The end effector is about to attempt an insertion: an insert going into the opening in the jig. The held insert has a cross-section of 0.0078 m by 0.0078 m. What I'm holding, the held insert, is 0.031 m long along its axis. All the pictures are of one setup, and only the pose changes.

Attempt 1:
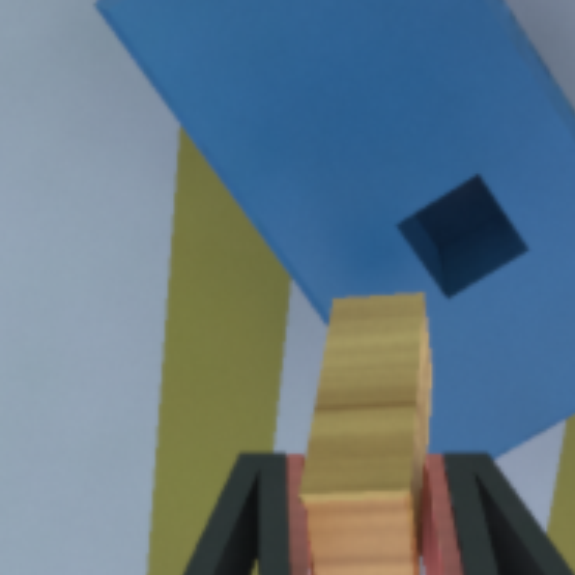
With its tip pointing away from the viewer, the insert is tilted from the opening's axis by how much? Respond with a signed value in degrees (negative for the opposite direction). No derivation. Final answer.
-4

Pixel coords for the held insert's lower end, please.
[383, 333]

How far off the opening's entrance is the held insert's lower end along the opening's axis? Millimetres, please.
10 mm

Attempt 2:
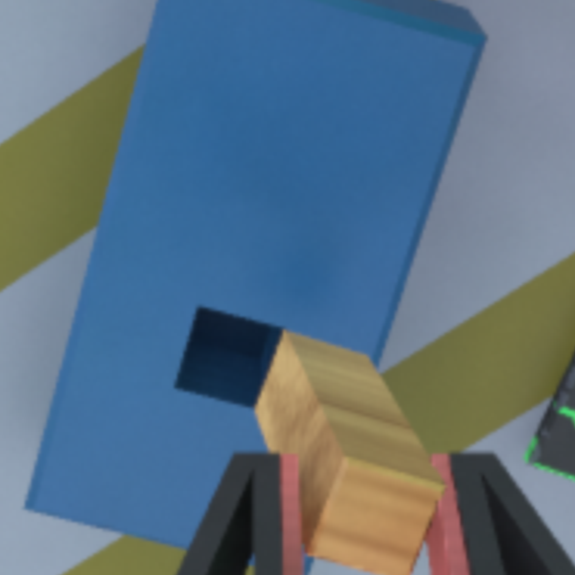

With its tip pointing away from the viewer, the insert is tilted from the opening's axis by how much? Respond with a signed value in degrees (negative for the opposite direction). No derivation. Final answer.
+4

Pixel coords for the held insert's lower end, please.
[310, 381]

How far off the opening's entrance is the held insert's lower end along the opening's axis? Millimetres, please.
12 mm

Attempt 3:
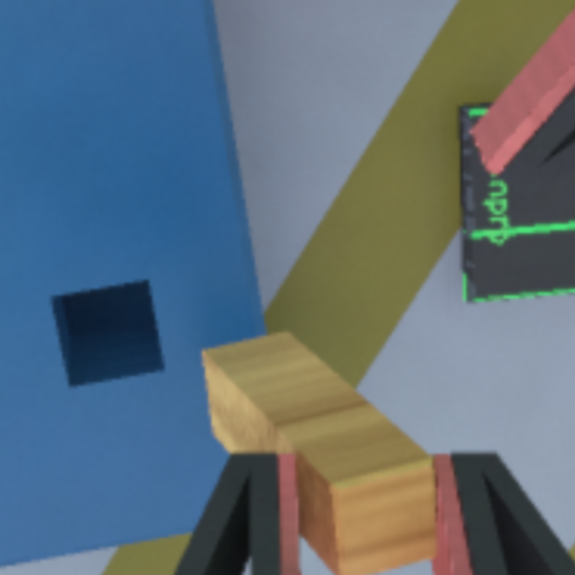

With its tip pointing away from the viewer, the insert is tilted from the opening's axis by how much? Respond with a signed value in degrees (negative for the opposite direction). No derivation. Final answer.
0

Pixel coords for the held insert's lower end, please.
[248, 380]

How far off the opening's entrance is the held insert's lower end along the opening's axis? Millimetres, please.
6 mm

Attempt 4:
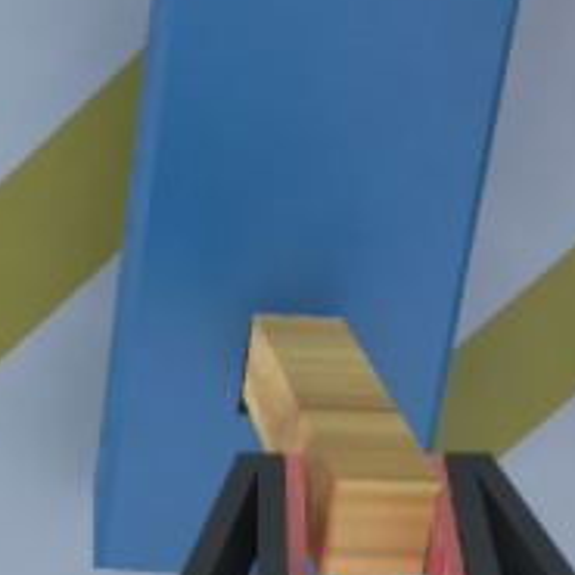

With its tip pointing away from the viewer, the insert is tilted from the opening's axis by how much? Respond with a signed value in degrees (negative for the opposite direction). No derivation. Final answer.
-3

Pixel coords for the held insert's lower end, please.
[291, 355]

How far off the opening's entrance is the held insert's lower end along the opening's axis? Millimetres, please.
1 mm

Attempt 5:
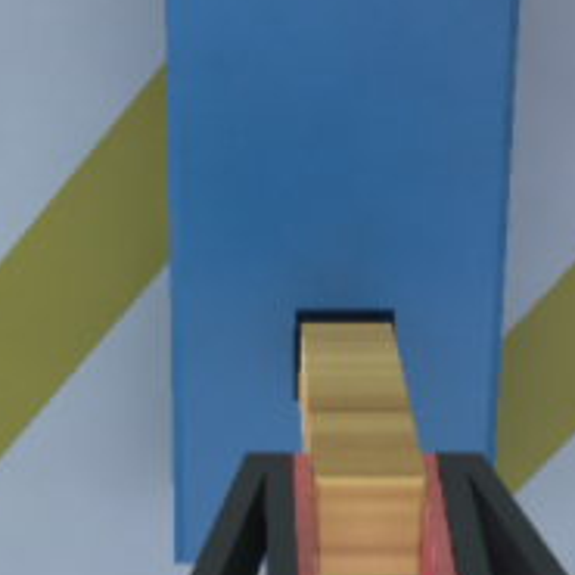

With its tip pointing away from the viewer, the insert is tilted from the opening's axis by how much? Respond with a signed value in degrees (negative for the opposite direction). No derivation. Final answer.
0

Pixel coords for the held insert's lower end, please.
[345, 363]

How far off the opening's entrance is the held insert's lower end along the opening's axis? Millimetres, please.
2 mm

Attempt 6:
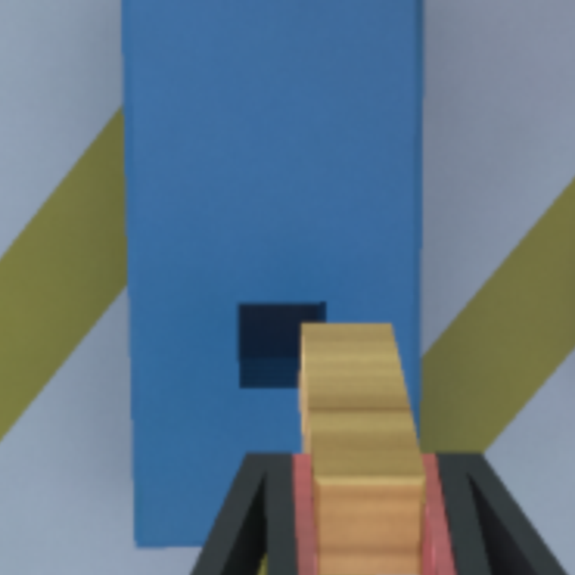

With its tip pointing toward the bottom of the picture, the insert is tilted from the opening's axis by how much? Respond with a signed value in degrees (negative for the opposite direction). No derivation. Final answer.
-8

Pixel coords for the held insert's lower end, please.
[345, 363]

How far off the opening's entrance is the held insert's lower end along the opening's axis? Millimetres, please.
Can't tell exactly from nearly end-on: probably 11 to 28 mm. A side view would settle it.

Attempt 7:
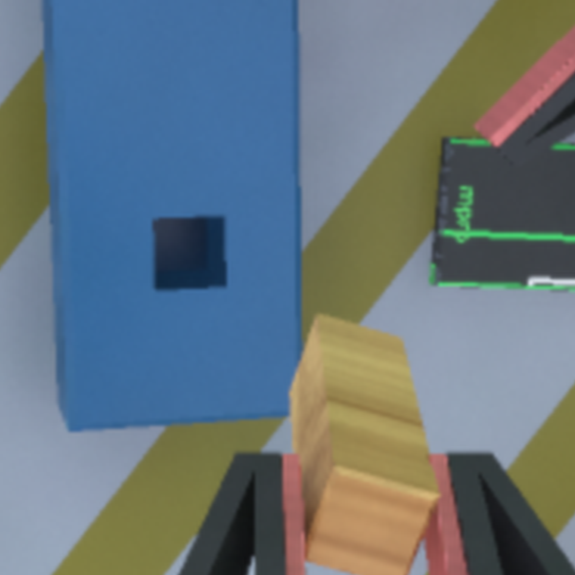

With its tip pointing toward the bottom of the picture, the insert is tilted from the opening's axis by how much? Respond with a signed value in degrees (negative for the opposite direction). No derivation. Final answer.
-9

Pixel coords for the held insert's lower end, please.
[345, 363]

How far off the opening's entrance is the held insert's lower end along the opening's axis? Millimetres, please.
Can't tell exactly from nearly end-on: probably 46 to 67 mm. A side view would settle it.

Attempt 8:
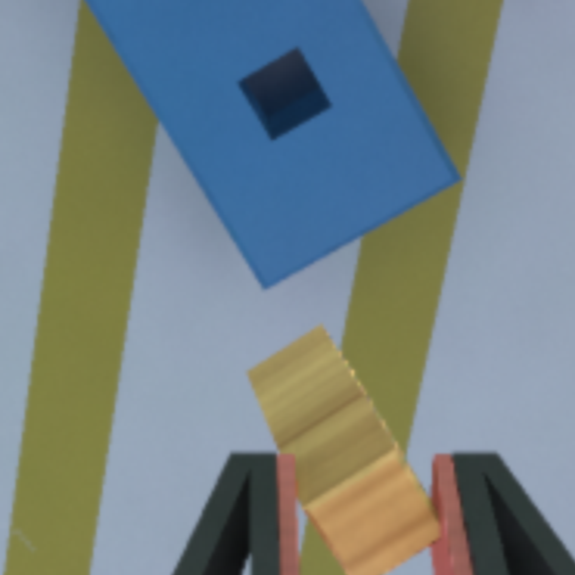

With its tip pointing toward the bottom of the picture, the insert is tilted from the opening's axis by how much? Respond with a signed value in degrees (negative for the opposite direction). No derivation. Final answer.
+3

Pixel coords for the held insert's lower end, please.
[306, 381]

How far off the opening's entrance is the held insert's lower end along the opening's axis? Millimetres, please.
Can't tell exactly from nearly end-on: probably 56 to 78 mm. A side view would settle it.
